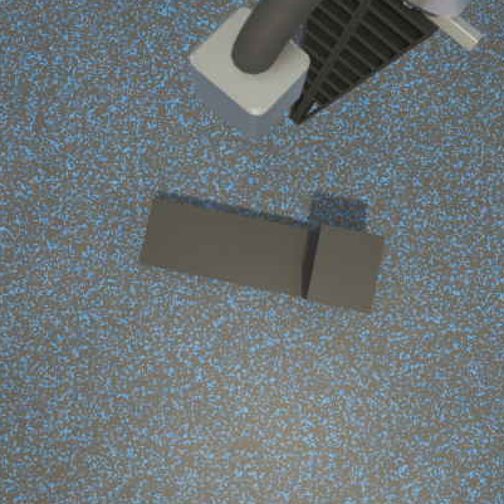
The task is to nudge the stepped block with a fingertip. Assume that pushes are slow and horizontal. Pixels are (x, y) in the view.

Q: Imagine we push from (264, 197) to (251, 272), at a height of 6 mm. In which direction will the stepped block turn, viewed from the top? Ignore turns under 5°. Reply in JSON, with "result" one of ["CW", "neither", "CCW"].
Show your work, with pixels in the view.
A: In the view, it goes mostly down.
The center of mass is at (288, 259).
The push's line passes left of the center of mass.
Pushing down, left of the center of mass, turns it counterclockwise.
Answer: {"result": "CCW"}
